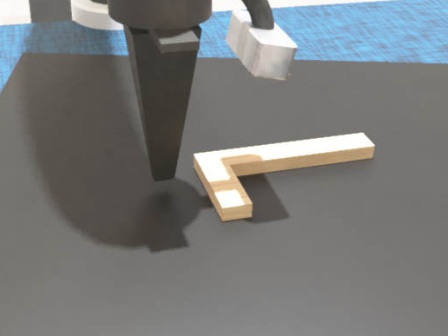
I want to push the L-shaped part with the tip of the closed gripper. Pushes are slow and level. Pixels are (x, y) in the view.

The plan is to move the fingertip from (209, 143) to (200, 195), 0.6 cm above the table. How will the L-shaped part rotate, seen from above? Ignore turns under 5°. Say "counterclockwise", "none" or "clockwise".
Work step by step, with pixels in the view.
In the view, it goes mostly down.
The center of mass is at (269, 165).
The push's line passes left of the center of mass.
Pushing down, left of the center of mass, turns it counterclockwise.
Answer: counterclockwise
